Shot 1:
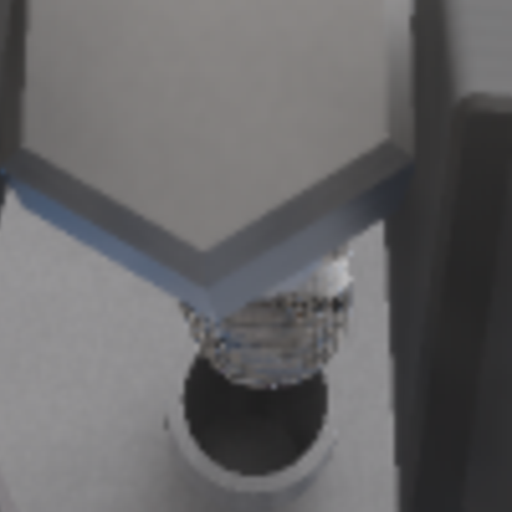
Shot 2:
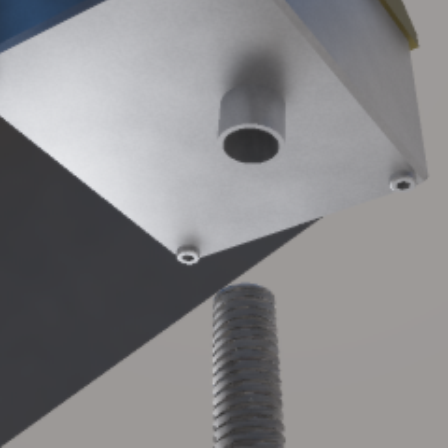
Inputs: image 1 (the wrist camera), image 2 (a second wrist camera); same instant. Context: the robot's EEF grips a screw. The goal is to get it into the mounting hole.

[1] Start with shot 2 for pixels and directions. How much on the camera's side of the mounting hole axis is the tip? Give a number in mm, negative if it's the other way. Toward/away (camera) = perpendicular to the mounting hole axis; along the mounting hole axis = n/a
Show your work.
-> Tip at (244, 299), mounting hole at (251, 146)
Gap along the axis ≈ 36.1 mm
Pushed straight in, it lands at (251, 146)
Its miss has a component of 0.2 px toward the camera
Scale that way ≈ 2.89 px/mm
Offset = 0.2 / 2.89 = 0.1 mm
Answer: 0.1
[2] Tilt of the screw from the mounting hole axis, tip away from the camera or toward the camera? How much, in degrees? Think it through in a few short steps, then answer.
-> If it were straight, the screw would be seen about 61° from end-on
It's seen about 58° from end-on
Its tail end leans 61 - 58 = 3° toward the camera, so its tip points away from the camera
Answer: Away, 3 deg
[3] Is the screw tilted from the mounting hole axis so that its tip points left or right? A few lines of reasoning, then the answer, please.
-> Tip at (244, 299)
20 mm back along its center line: (247, 407)
If it were straight, that would be at (239, 410)
The difference has a component of 8.7 px right
At about 5.94 px/mm, that's 8.7 / 5.94 = 1.5 mm
Its tail end leans asin(1.5 / 20) = 4° that way, so its tip points left
Answer: Left
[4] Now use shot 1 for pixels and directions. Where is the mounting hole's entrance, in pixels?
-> (255, 398)
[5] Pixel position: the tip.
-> (270, 304)
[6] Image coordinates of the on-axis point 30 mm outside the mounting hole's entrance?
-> (267, 321)
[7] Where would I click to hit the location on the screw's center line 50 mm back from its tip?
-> (230, 142)
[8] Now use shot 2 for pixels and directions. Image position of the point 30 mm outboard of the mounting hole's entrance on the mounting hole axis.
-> (245, 270)
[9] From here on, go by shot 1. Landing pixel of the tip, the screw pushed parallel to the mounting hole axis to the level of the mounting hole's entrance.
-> (254, 399)
